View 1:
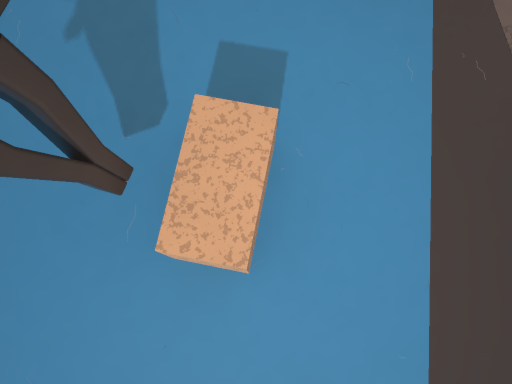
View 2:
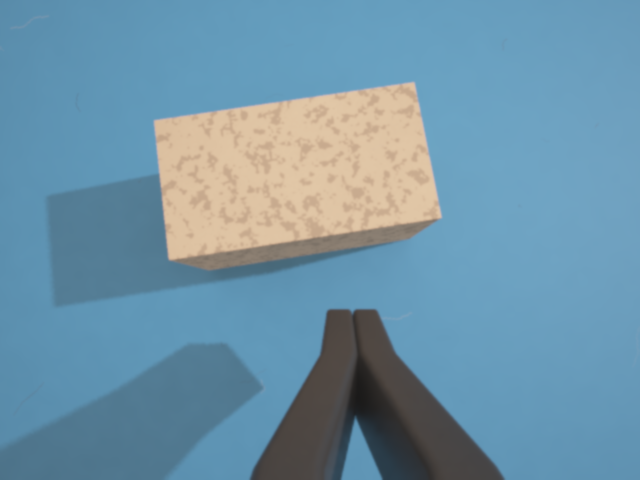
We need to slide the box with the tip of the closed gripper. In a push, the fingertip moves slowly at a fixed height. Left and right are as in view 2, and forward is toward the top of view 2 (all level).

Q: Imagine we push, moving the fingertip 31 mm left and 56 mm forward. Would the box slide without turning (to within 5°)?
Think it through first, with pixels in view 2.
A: The push goes from (351, 342) to (255, 166).
In view 2, it goes mostly up.
The center of mass is at (299, 187). Projected to the push's height, it's at (297, 176).
The push's line passes left of the center of mass.
Pushing up, left of the center of mass, turns it clockwise.
Answer: No.
